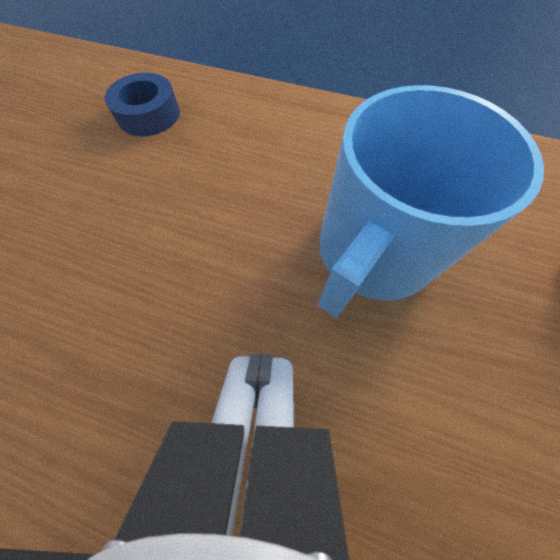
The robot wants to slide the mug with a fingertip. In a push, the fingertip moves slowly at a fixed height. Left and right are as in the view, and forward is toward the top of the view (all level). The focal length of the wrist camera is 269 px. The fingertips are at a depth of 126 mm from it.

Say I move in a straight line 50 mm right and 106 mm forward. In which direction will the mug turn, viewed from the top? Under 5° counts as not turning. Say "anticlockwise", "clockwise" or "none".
clockwise
